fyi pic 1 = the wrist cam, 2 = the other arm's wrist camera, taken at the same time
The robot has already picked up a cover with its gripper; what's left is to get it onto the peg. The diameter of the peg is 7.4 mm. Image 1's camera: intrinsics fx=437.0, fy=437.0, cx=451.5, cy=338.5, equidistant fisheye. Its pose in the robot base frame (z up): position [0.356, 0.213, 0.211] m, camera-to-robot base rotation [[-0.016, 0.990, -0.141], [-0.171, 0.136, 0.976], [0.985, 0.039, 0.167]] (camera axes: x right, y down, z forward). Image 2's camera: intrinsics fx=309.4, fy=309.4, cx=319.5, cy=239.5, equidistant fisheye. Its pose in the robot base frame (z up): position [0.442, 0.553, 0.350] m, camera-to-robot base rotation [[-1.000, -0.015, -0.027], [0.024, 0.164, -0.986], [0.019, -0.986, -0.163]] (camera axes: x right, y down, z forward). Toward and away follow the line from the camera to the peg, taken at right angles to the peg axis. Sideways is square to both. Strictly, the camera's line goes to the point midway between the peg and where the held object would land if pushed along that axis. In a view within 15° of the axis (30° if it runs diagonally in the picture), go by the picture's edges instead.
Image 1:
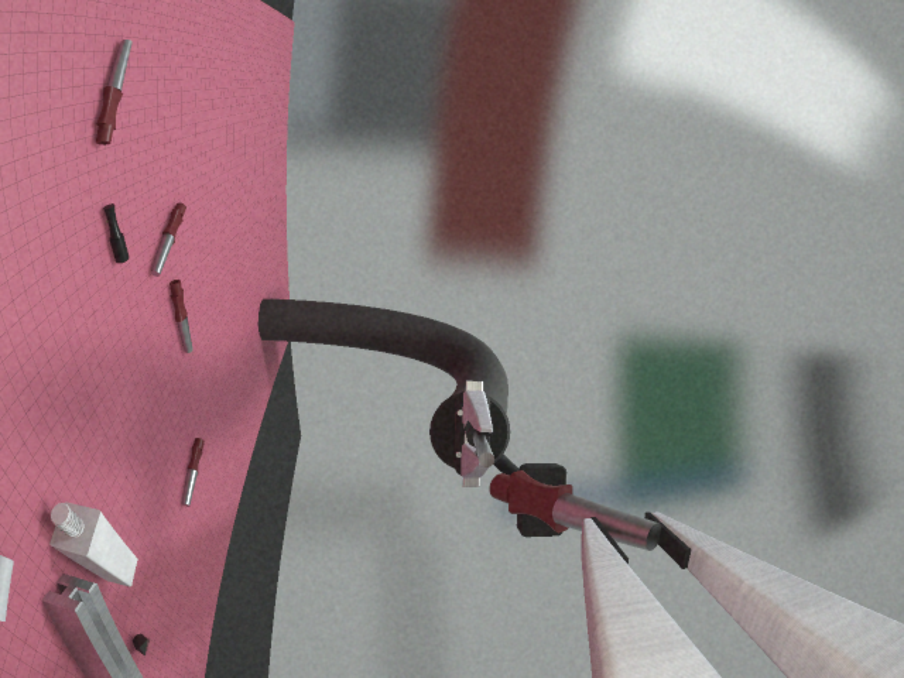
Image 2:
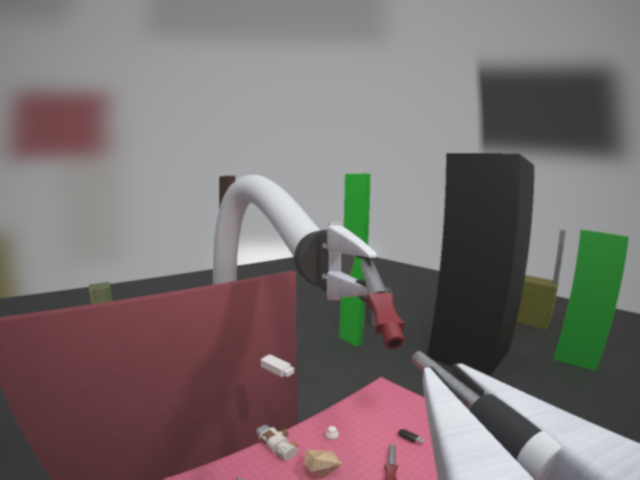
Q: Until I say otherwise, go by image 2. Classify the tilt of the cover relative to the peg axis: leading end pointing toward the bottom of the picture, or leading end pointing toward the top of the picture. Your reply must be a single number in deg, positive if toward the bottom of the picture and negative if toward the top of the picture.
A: +24
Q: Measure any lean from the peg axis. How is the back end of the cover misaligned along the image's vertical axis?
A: Tilted up
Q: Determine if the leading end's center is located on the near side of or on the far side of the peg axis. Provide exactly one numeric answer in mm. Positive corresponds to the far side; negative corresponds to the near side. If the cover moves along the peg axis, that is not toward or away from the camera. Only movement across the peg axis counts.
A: -9.7
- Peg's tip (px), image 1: (486, 459)
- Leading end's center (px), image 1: (499, 486)
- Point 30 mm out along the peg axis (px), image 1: (493, 477)
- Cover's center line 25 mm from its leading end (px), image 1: (538, 499)
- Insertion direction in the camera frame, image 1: [0.00, 0.04, 1.00]
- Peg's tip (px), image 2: (417, 357)
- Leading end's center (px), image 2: (394, 343)
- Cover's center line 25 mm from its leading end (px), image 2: (384, 313)
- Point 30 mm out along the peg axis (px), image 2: (398, 341)
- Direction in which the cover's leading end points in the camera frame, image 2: [0.09, 0.52, -0.85]
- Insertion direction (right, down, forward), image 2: [0.13, 0.00, -0.99]
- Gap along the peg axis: 14.1 mm
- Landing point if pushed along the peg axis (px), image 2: (404, 351)
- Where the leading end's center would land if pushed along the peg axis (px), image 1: (496, 477)
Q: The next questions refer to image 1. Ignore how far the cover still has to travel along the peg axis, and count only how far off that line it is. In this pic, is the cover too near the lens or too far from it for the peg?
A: Too far
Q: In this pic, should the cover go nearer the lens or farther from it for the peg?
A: Nearer
